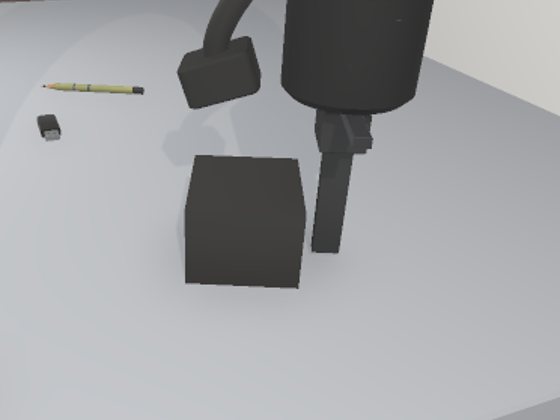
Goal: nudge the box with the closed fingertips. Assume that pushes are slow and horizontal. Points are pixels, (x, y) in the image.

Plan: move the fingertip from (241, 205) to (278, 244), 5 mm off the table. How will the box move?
It slides, and turns clockwise by about 25° (seen from above).
